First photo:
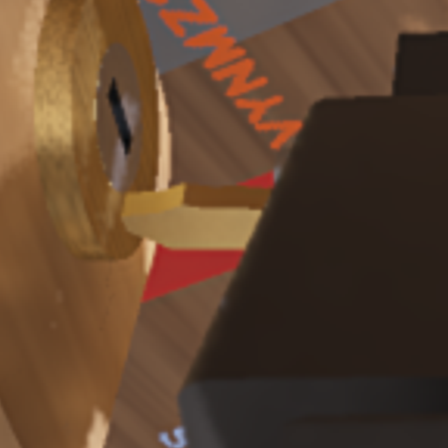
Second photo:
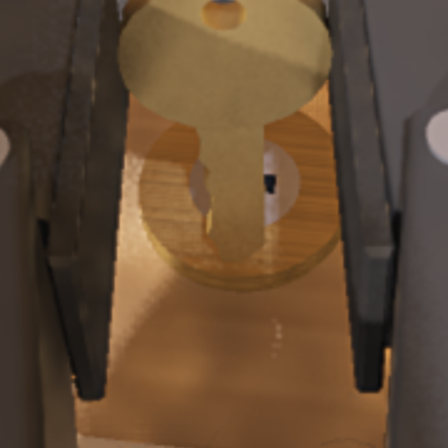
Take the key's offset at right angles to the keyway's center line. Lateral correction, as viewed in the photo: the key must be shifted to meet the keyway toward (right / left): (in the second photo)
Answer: Right
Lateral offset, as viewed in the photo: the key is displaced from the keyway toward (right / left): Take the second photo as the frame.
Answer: Left
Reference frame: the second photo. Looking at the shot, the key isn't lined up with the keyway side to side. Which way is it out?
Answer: Left
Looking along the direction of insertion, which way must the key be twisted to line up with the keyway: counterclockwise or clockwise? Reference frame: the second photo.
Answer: clockwise
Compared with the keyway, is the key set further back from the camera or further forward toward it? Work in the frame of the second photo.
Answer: Further forward
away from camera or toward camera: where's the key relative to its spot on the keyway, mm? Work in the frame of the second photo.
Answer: toward camera, 11 mm
